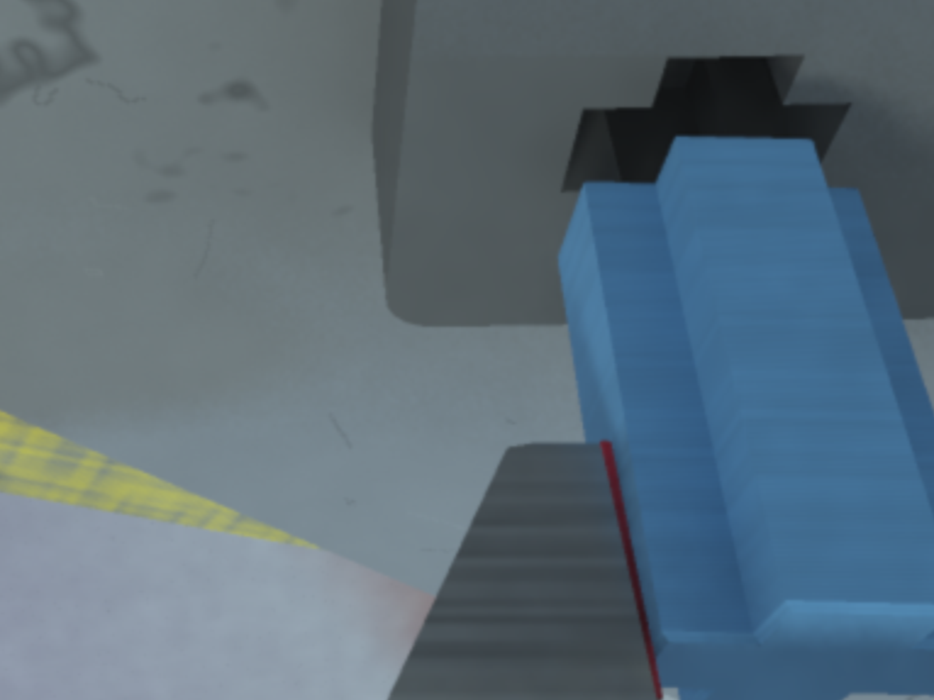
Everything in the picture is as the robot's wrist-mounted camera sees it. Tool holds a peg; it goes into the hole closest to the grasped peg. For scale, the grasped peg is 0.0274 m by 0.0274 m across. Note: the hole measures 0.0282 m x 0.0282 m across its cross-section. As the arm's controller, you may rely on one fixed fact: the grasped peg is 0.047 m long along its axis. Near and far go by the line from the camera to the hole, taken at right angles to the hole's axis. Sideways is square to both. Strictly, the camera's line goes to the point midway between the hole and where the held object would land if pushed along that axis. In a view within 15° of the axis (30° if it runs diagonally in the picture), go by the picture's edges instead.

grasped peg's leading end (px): (700, 219)
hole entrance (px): (700, 149)
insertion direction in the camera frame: [0.00, -0.79, 0.61]
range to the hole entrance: 14.6 cm
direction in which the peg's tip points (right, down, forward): [0.03, -0.80, 0.60]
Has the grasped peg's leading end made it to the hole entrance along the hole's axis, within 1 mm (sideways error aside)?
no
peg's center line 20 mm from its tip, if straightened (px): (747, 383)
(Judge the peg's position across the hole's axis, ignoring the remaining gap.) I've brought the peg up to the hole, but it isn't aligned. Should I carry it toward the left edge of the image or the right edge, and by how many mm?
The right edge, 2.0 mm
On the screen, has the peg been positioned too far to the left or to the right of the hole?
It has been positioned too far to the left.
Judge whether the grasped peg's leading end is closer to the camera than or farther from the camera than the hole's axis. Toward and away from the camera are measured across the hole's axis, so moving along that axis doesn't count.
closer
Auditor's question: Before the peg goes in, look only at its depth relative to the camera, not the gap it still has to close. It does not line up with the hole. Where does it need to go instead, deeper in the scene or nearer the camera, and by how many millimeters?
Deeper in the scene, 1.1 mm
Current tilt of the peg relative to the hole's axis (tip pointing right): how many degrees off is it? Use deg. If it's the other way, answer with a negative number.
2
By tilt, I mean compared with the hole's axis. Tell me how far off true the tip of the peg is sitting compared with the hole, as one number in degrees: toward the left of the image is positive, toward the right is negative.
-2°
